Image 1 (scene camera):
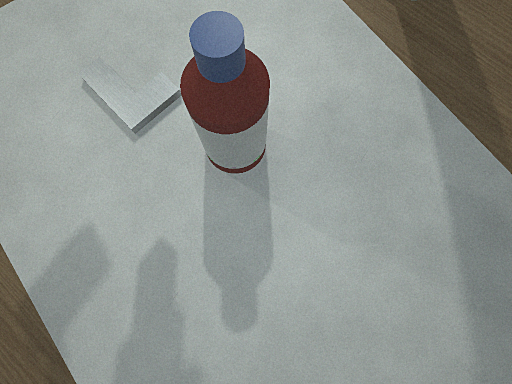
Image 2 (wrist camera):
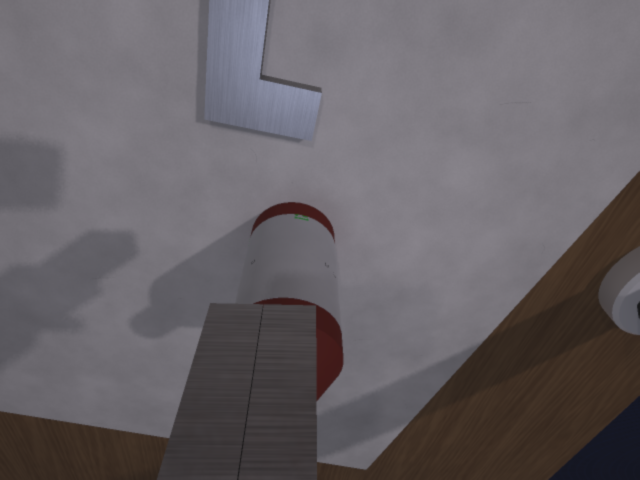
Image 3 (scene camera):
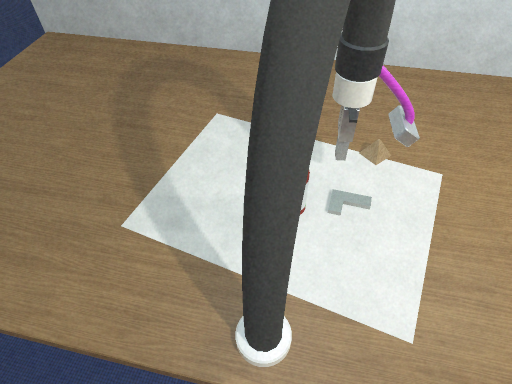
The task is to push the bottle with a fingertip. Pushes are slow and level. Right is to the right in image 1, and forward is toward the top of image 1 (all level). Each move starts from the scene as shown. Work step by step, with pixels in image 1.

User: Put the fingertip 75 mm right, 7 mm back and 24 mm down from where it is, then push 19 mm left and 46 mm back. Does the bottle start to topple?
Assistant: Center of mass: (230, 114)
Path: (240, 2) to (205, 69)
The push is 128 mm up, and the edge of the base is 29 mm past the center of mass.
Tipping takes table friction over about 0.2, and most tables have more.
Answer: Yes.

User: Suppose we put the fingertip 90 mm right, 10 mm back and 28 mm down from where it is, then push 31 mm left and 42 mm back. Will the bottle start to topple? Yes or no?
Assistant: Center of mass: (230, 114)
Path: (265, 11) to (212, 72)
The push is 124 mm up, and the edge of the base is 29 mm past the center of mass.
Tipping takes table friction over about 0.2, and most tables have more.
Answer: Yes
